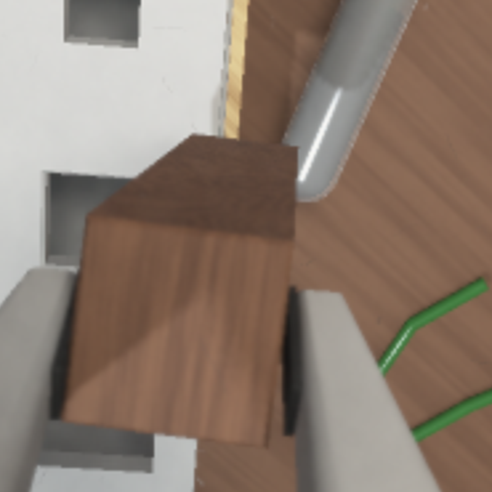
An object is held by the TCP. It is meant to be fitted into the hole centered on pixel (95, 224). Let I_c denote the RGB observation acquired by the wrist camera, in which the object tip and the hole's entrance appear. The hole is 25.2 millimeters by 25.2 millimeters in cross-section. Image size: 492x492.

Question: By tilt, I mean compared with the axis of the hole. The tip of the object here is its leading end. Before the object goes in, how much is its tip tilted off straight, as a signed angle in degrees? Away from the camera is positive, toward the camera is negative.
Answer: +14°

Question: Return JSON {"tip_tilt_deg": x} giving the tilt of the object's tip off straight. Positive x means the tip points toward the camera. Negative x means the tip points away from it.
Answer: {"tip_tilt_deg": -14}

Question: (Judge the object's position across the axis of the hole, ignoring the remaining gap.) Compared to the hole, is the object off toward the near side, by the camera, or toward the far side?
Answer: Toward the near side, 23.9 mm.

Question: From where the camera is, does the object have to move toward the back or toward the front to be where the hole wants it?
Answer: back

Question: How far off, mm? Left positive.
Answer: -31.3 mm

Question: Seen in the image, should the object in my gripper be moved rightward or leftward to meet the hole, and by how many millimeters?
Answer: Leftward, 31.3 mm

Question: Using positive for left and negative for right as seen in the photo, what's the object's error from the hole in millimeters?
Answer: -31.3 mm

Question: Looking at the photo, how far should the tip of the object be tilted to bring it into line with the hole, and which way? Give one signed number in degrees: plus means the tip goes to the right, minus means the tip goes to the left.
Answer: -6°

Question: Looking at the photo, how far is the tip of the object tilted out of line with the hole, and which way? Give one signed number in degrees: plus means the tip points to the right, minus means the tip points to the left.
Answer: 6°

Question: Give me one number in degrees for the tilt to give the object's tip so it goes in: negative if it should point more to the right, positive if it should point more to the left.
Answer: +6°
